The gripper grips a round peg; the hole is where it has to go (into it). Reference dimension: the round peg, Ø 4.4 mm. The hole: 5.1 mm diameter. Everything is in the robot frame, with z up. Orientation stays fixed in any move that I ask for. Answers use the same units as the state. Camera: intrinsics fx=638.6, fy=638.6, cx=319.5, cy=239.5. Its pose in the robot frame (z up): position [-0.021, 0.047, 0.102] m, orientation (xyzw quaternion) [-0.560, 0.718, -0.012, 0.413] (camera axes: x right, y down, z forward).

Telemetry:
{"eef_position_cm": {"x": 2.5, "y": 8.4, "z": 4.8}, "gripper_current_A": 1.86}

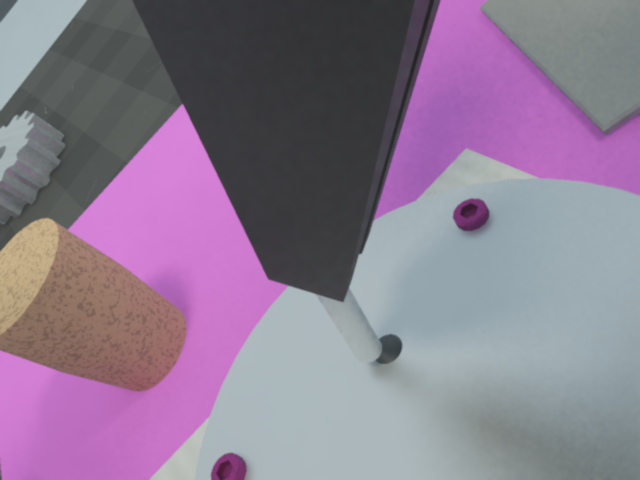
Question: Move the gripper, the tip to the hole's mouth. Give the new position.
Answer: {"x": 2.6, "y": 8.2, "z": 4.5}
